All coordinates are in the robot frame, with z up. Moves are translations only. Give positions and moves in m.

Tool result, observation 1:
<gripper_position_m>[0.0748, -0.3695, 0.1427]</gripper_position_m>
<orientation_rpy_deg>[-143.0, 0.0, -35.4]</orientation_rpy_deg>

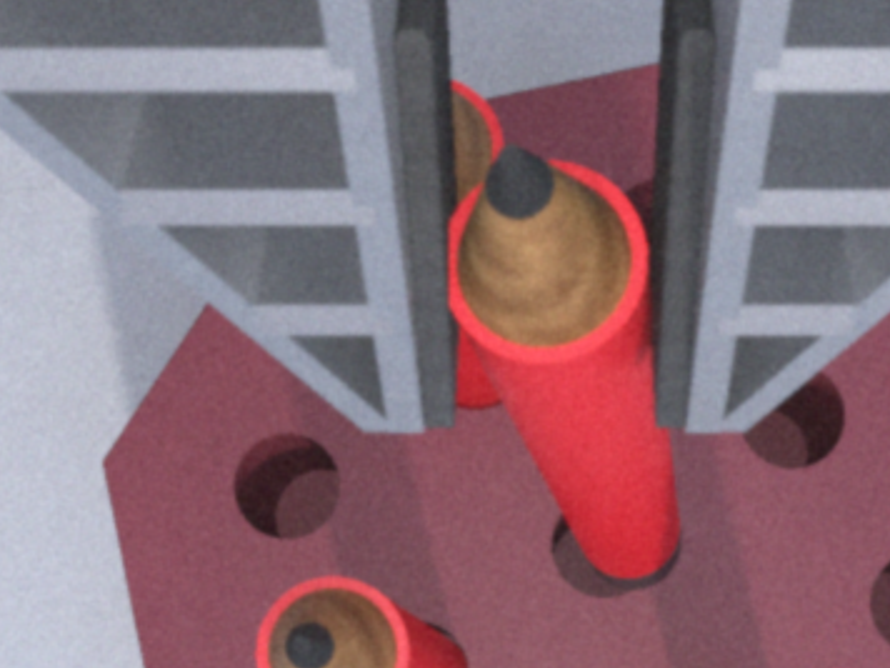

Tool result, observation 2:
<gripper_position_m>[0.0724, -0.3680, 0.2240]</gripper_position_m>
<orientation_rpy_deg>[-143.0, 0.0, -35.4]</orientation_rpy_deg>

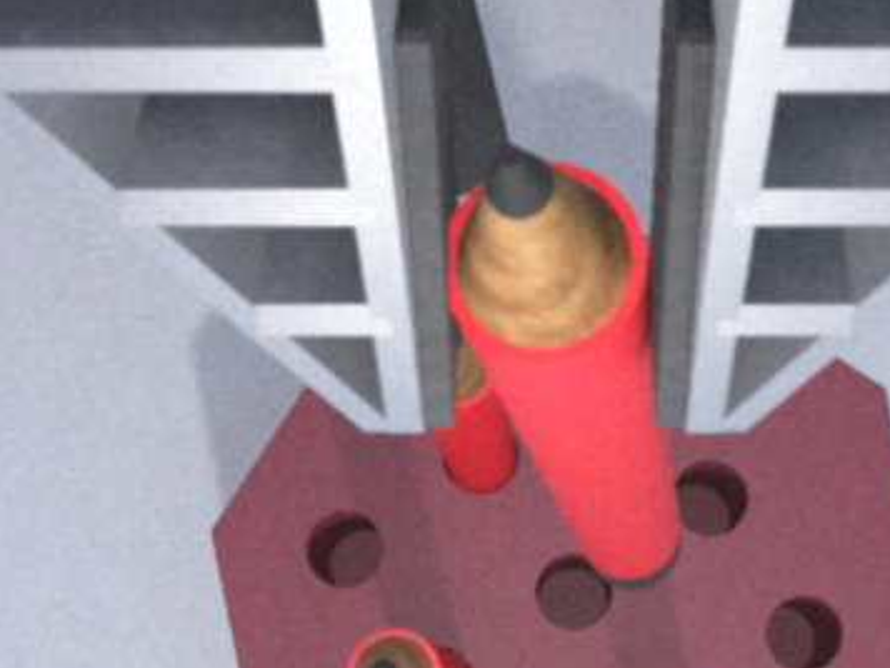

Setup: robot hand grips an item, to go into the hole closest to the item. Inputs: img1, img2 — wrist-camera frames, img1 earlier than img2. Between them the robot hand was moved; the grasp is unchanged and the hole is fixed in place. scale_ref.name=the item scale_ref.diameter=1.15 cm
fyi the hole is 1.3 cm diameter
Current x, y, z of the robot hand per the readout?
[0.0724, -0.3680, 0.2240]
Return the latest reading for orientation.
[-143.0, 0.0, -35.4]
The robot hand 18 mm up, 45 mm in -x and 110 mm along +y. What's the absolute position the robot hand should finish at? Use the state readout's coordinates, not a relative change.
[0.0274, -0.2580, 0.2420]
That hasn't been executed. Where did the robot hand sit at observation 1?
[0.0748, -0.3695, 0.1427]
